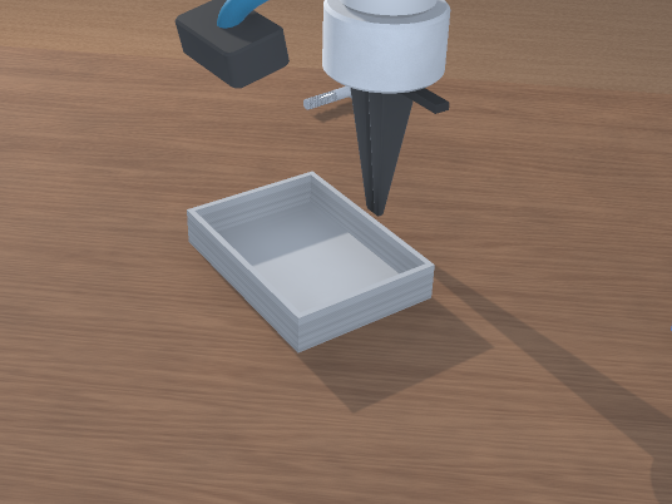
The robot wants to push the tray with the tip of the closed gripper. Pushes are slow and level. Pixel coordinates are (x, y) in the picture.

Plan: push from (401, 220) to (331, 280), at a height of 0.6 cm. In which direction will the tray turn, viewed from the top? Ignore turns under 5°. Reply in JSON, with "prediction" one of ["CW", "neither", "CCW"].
{"prediction": "CW"}
